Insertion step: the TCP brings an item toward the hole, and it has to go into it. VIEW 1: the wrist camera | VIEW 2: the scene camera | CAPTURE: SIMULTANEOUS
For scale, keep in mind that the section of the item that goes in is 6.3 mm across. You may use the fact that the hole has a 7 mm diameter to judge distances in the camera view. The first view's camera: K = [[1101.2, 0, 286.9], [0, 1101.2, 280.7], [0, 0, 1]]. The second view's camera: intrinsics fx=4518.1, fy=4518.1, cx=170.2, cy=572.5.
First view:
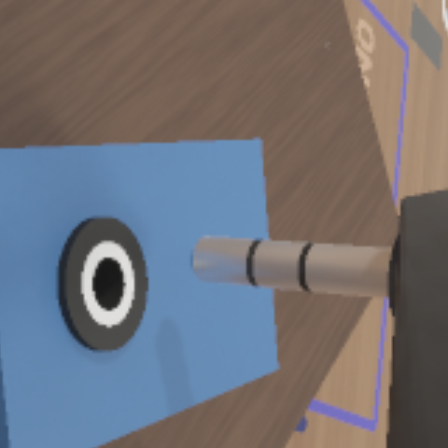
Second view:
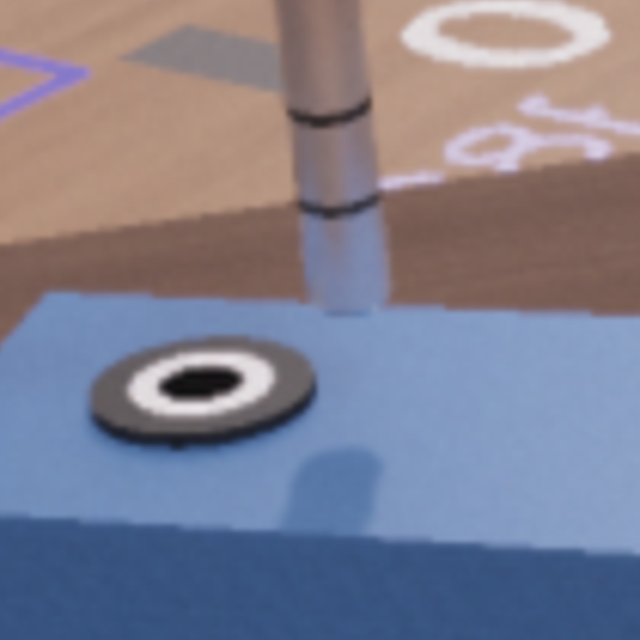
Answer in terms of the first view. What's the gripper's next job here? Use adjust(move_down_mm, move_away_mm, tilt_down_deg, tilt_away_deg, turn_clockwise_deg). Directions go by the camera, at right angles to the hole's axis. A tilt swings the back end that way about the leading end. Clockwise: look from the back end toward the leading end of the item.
adjust(3.1, -11.8, -5, -2, 0)
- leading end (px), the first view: (199, 258)
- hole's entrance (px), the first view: (108, 283)
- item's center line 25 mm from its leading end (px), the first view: (369, 271)
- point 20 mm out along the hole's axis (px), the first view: (241, 281)
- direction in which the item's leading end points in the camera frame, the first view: [-0.90, -0.08, 0.44]
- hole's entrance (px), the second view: (201, 383)
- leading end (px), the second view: (351, 303)
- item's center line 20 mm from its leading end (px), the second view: (324, 63)
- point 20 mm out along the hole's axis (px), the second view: (172, 139)
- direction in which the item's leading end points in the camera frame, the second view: [0.12, 0.84, 0.53]
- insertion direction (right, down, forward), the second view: [0.11, 0.89, 0.45]
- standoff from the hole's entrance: 6.4 mm
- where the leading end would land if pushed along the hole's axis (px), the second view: (359, 380)
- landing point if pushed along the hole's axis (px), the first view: (160, 259)
